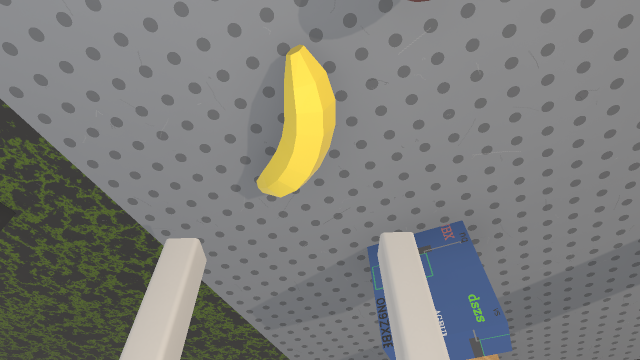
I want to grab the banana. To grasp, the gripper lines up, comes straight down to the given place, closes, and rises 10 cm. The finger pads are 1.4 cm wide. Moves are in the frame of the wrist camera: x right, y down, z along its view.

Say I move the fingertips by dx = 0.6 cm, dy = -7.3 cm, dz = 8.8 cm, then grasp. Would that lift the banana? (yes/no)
yes
